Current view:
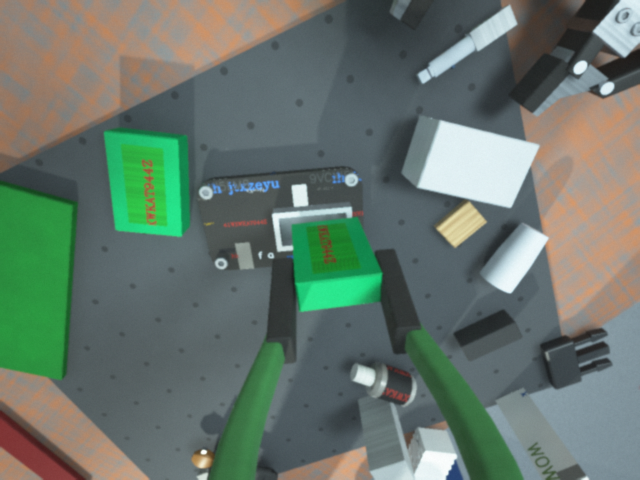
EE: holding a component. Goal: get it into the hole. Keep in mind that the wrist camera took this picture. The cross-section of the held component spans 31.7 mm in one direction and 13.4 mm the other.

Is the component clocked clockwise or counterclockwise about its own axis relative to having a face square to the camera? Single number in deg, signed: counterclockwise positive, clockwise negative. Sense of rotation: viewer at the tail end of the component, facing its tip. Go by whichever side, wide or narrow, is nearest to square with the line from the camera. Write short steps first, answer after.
Across its tip, its midline runs from (294, 235) to (356, 228)
Square to the camera, that would run from (294, 239) to (355, 225)
So it's rolled about 8° clockwise
Final answer: -8

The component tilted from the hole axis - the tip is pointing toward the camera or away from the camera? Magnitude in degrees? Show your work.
If it were straight, the component would be seen about 22° from end-on
It's seen about 29° from end-on
Its tail end leans 29 - 22 = 7° away from the camera, so its tip points toward the camera
Final answer: Toward, 7°

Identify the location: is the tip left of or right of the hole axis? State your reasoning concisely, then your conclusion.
Tip at (325, 232), hole at (313, 229)
Gap along the axis ≈ 3.6 mm
Pushed straight in, it lands at (325, 229)
Its miss has a component of 11.3 px right
Scale that way ≈ 2.02 px/mm
Offset = 11.3 / 2.02 = 5.6 mm
Final answer: Right

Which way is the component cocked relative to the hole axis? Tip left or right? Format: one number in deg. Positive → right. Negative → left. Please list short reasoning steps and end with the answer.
Tip at (325, 232)
30 mm back along its center line: (333, 267)
If it were straight, that would be at (328, 260)
The difference has a component of 4.5 px right
At about 2.45 px/mm, that's 4.5 / 2.45 = 1.8 mm
Its tail end leans asin(1.8 / 30) = 3° that way, so its tip points left
Final answer: -3

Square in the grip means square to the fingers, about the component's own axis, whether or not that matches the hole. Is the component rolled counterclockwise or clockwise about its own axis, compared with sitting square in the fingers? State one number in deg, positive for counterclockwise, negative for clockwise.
0

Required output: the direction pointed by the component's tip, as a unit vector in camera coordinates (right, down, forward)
[-0.10, -0.49, 0.86]

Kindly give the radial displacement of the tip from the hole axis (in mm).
5.6 mm
